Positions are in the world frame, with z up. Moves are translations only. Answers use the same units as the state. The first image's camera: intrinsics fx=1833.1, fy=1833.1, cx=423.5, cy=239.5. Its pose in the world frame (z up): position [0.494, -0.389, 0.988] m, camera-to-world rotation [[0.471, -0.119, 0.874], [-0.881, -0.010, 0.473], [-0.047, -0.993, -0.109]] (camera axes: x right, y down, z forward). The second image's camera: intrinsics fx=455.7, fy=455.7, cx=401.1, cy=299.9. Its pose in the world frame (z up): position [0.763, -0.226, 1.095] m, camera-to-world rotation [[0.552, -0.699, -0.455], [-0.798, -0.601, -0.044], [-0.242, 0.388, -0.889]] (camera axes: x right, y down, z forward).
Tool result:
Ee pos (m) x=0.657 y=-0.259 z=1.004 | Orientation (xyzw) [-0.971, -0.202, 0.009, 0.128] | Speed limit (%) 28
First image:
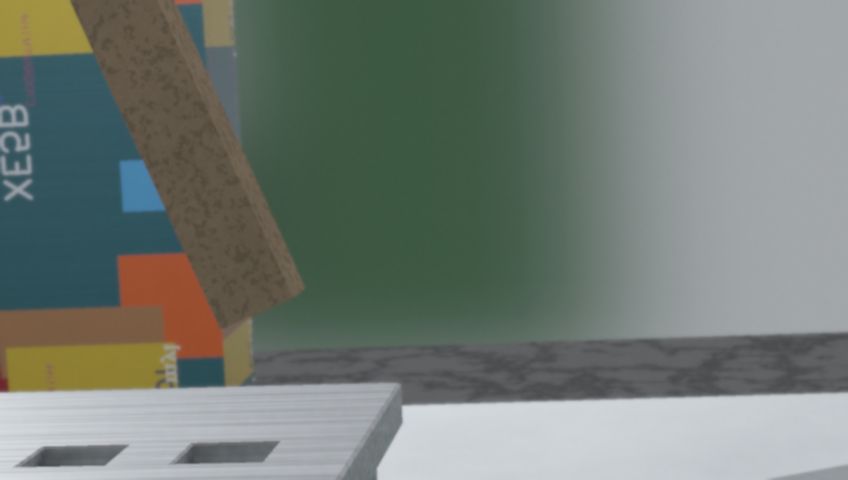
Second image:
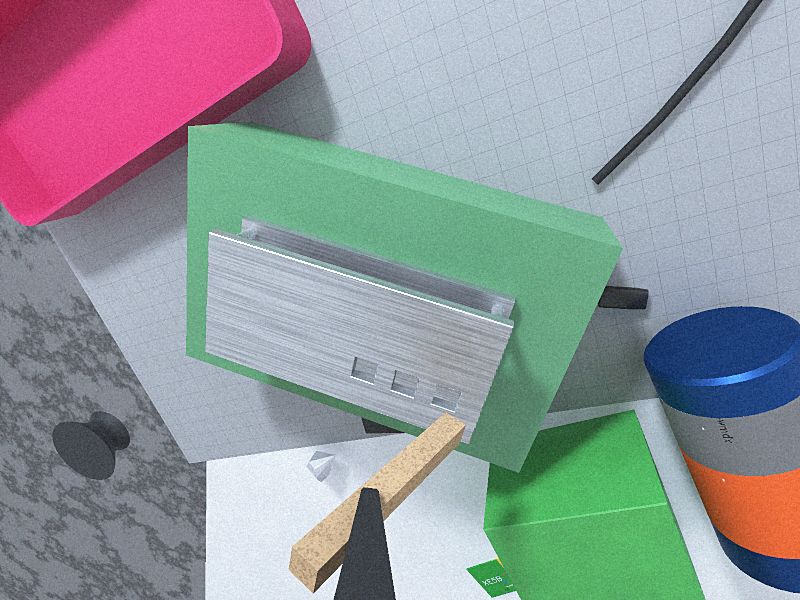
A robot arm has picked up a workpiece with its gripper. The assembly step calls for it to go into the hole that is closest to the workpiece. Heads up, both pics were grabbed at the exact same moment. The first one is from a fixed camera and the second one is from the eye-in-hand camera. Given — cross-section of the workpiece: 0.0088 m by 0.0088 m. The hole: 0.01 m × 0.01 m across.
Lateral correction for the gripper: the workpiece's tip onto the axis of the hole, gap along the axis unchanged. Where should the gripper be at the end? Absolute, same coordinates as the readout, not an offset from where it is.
x=0.655 y=-0.254 z=1.004
